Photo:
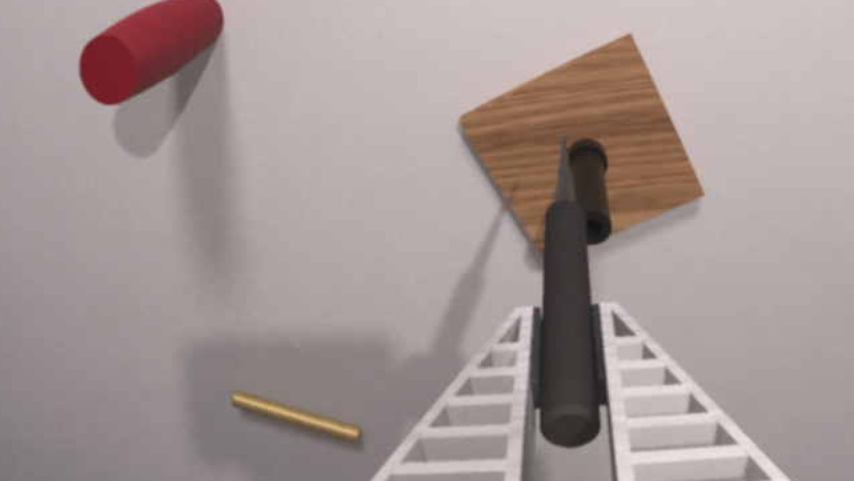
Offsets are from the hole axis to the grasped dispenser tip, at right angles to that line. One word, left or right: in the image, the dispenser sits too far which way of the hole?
left
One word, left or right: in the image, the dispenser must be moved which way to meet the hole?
right
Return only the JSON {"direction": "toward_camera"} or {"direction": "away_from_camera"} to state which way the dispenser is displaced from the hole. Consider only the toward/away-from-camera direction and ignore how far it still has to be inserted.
{"direction": "toward_camera"}
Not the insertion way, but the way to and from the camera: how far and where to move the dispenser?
33.7 mm farther from the camera
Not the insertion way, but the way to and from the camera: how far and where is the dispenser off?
33.7 mm too close to the camera
